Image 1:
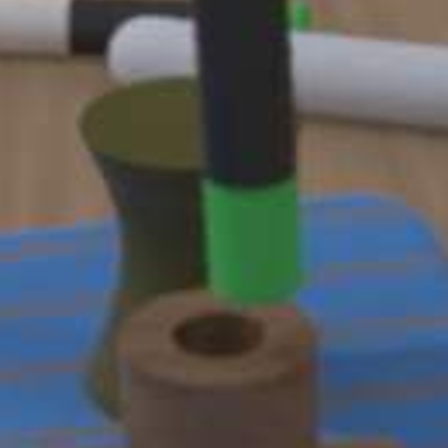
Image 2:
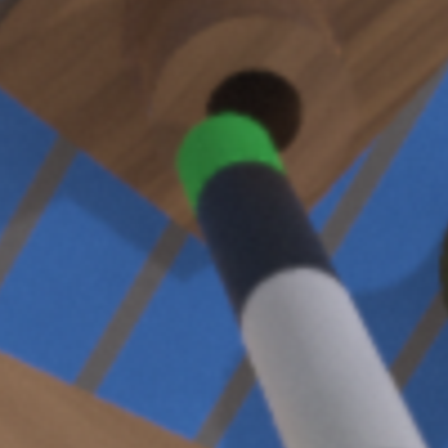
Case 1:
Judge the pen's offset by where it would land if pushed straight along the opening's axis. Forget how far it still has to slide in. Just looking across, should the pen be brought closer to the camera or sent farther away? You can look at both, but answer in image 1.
farther away
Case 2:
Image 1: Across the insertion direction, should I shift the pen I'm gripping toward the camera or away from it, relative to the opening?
I should shift it away from the camera.
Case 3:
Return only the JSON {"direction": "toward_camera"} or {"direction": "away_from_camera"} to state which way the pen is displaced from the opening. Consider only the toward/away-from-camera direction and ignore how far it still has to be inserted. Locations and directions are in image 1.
{"direction": "toward_camera"}
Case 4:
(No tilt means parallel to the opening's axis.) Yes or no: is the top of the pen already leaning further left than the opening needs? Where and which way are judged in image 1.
yes
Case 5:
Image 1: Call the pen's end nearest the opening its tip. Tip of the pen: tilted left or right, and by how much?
Right by 3°
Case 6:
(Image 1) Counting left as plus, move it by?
4.5 mm
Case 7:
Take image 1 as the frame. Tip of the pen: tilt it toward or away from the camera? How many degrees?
Away, 3°
